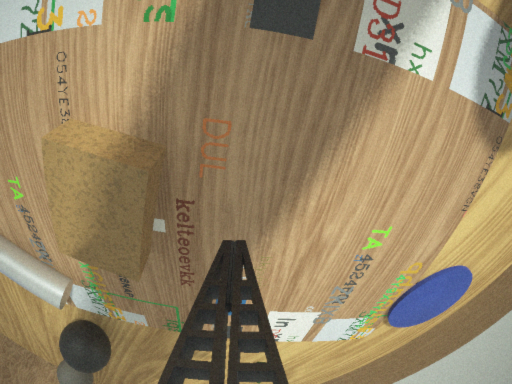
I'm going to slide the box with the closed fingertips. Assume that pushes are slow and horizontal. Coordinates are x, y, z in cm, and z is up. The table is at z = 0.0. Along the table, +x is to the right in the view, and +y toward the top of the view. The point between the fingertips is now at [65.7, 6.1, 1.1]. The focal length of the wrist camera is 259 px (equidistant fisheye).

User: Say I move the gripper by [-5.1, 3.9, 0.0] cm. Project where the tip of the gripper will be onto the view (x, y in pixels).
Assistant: [116, 178]

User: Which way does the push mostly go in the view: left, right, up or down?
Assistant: left

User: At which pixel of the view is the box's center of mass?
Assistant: [101, 206]

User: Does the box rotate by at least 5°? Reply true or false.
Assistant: true

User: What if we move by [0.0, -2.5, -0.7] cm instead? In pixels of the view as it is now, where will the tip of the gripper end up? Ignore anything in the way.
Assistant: [237, 268]

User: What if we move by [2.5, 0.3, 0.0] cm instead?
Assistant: [286, 240]

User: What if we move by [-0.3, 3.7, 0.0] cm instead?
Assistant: [222, 180]

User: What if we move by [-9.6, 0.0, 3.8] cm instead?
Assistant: [43, 286]

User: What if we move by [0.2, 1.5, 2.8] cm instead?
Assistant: [234, 270]
